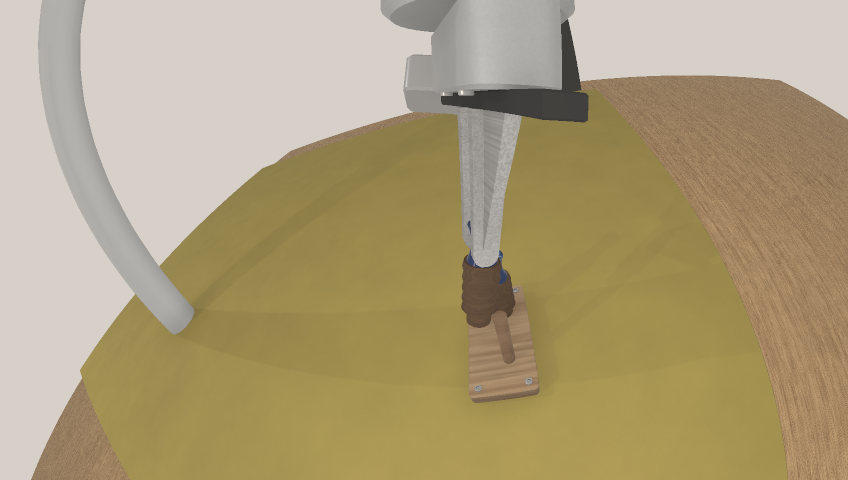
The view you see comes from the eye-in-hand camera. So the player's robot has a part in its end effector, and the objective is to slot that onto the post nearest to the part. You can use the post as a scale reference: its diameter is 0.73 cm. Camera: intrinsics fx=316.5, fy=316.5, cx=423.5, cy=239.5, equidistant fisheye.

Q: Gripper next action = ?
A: Tilt the part's tail end 16° left and 10° towards the camera, pivoting on its bottom. Move the part 10.3 mm right and 1.2 mm away from the camera. Then push it straight on.
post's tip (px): (499, 316)
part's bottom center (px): (478, 320)
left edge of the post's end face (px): (492, 318)
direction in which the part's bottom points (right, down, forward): [0.04, 0.90, 0.43]
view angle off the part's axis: 50°
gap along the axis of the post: 3.5 mm
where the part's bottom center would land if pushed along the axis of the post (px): (479, 324)
